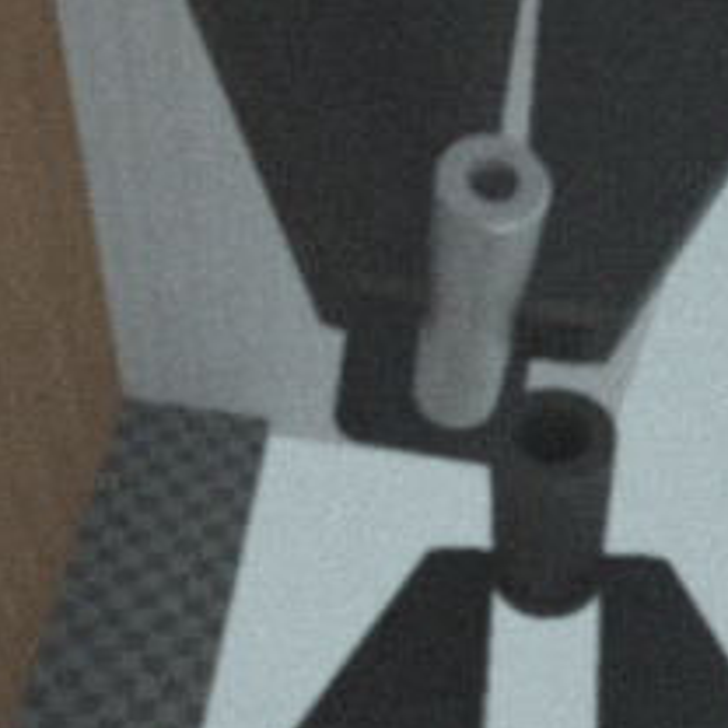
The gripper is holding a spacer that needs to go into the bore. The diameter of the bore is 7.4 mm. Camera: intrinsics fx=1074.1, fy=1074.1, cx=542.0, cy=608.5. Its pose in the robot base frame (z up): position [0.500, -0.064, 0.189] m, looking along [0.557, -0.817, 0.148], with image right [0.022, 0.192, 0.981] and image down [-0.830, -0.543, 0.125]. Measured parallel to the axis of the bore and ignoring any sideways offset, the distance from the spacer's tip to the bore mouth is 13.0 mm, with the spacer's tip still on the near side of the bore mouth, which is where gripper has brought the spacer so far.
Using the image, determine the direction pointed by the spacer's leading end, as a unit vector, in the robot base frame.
[0.28, -0.96, 0.02]
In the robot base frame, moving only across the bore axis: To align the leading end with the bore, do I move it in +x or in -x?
+x
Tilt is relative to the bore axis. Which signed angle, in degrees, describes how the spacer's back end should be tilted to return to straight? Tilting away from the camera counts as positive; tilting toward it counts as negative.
+17°
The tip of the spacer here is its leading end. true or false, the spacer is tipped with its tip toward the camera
false
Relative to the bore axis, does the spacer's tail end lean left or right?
Right
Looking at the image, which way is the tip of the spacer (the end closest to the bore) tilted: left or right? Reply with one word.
left
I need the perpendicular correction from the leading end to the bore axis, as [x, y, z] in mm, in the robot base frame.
[7.9, 1.4, 7.9]
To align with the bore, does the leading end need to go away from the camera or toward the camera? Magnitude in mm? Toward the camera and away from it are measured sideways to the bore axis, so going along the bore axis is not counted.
7 mm away
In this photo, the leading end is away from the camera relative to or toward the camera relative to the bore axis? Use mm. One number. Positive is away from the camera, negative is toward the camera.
-7
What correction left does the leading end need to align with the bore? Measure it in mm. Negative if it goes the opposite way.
-8
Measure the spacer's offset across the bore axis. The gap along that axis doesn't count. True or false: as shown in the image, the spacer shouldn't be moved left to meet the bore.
True
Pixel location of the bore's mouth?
(553, 433)
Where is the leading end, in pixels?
(455, 390)
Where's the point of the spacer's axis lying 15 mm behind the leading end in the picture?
(475, 281)
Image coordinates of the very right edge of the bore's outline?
(592, 433)
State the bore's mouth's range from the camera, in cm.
10.2 cm
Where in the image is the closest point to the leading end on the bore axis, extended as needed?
(557, 326)
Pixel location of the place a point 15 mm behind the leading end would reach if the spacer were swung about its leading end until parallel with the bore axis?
(445, 230)
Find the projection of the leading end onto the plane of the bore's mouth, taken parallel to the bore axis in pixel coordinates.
(462, 495)
